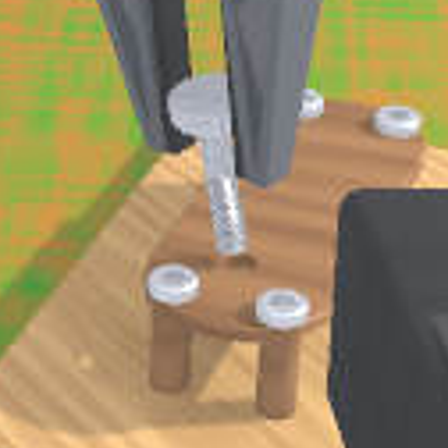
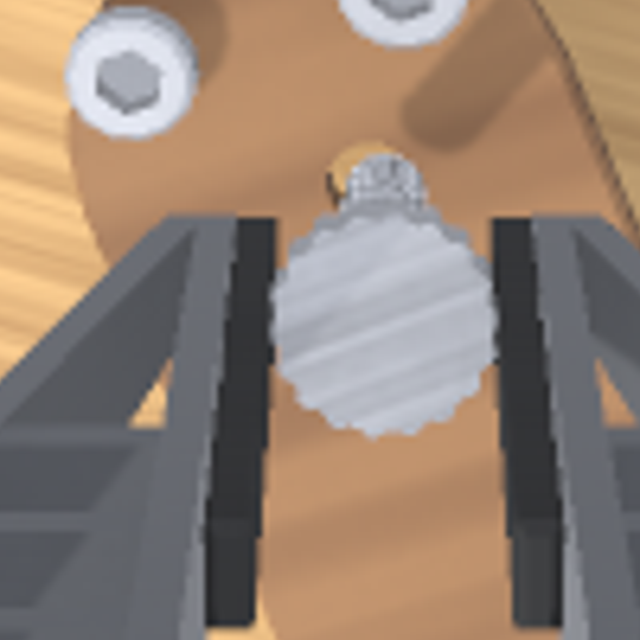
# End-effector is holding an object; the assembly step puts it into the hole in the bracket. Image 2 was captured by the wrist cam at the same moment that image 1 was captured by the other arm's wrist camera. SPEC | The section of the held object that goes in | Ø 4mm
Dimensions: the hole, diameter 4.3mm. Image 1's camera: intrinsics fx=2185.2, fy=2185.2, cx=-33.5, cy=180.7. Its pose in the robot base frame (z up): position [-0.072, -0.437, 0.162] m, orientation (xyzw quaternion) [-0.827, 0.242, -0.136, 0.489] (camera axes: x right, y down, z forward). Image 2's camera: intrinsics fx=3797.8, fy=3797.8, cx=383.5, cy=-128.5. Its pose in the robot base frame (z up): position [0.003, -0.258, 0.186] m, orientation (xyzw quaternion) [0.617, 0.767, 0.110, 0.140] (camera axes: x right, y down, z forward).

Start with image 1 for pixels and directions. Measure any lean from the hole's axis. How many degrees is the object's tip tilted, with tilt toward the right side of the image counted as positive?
10°
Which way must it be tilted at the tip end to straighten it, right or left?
left
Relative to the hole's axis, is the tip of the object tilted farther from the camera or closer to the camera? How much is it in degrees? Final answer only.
6° farther
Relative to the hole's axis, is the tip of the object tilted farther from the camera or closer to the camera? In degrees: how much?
6° farther
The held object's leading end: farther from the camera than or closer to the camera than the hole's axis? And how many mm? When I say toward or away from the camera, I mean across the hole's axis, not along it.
0.1 mm farther
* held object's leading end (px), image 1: (232, 246)
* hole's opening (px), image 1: (240, 262)
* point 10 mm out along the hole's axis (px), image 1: (244, 192)
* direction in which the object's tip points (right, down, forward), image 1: [0.20, 0.82, 0.54]
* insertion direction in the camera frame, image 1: [0.01, 0.87, 0.48]
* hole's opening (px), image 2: (370, 184)
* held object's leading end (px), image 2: (385, 193)
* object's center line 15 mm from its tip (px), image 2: (384, 277)
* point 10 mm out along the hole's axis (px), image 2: (352, 276)
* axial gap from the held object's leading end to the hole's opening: 2.3 mm
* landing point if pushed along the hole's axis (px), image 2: (389, 173)
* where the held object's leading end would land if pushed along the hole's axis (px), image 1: (231, 261)
